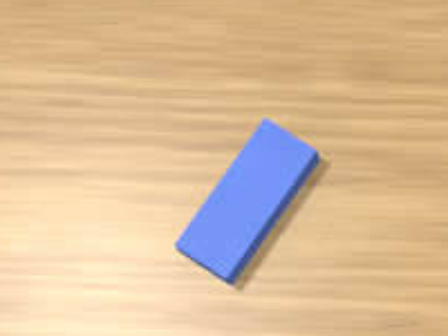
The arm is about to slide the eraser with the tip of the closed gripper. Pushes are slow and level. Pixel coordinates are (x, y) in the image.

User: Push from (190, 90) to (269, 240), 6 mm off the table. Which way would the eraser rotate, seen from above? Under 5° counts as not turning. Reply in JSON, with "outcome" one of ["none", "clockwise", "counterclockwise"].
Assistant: {"outcome": "clockwise"}
